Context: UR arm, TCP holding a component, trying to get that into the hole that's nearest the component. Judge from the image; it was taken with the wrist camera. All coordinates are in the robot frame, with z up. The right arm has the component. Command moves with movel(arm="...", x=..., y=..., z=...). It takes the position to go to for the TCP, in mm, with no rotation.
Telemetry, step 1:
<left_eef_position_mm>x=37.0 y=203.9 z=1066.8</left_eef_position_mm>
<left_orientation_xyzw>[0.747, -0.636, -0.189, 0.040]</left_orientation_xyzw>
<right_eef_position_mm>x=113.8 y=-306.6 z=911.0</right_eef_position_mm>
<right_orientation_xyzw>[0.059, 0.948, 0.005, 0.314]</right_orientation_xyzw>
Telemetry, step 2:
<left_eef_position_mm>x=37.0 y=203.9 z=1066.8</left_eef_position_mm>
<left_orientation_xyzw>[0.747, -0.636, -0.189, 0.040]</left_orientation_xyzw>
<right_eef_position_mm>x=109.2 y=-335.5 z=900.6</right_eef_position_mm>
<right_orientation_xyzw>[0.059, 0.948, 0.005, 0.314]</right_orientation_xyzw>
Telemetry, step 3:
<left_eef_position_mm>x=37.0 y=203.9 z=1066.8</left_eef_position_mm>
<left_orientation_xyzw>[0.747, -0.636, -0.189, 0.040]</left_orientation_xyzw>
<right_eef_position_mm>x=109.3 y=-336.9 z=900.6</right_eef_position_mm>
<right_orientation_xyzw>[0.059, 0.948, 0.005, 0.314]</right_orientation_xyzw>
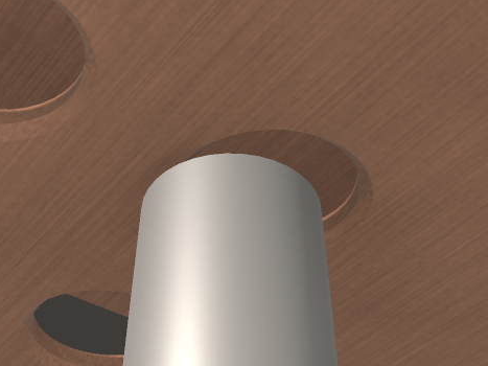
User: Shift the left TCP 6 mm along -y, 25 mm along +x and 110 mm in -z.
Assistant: movel(arm="left", x=62.0, y=197.9, z=956.8)
